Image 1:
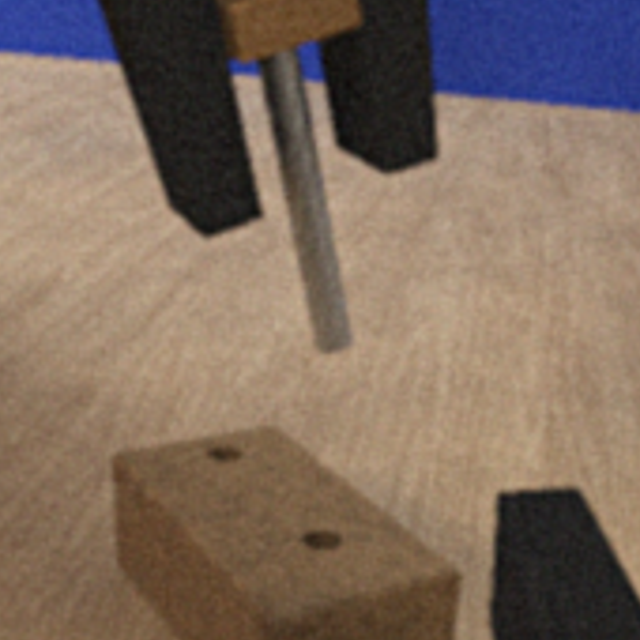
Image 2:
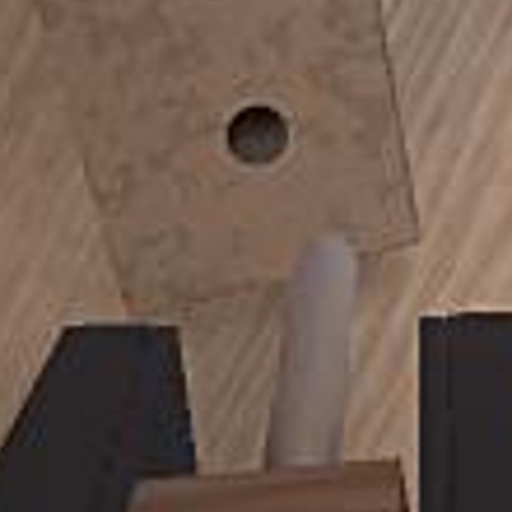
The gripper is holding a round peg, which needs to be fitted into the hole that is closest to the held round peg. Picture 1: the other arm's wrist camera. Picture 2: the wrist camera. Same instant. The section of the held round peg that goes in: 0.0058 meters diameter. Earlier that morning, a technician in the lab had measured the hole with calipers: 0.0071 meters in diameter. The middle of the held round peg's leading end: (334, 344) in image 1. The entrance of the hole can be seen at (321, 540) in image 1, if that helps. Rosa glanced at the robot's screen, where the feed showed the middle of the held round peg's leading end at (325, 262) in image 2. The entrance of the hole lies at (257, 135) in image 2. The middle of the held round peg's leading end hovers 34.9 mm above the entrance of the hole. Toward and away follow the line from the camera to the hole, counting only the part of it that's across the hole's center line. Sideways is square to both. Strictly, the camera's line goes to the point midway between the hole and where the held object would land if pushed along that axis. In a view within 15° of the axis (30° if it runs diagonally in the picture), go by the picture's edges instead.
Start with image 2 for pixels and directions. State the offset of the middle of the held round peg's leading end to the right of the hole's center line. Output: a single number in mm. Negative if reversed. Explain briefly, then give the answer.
Leading end at (325, 262), hole at (257, 135)
Gap along the axis ≈ 34.9 mm
Pushed straight in, it lands at (255, 135)
Its miss has a component of 1.5 px to the left
Scale that way ≈ 9.01 px/mm
Offset = 1.5 / 9.01 = 0.2 mm
Answer: -0.2
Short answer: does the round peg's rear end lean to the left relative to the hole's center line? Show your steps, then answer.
Leading end at (325, 262)
30 mm back along its center line: (304, 443)
If it were straight, that would be at (413, 421)
The difference has a component of 106.0 px to the left
At about 13.21 px/mm, that's 106.0 / 13.21 = 8.0 mm
Its rear end leans asin(8.0 / 30) = 15° that way, so its leading end points to the right
Answer: Yes
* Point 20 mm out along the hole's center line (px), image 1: (329, 432)
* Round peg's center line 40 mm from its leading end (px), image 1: (281, 77)
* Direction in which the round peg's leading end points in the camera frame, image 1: [0.17, 0.77, 0.62]
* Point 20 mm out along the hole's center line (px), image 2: (294, 202)
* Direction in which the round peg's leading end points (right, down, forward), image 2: [-0.02, -0.54, 0.84]
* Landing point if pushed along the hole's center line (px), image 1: (320, 540)
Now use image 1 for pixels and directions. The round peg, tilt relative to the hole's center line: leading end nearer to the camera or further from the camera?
Further
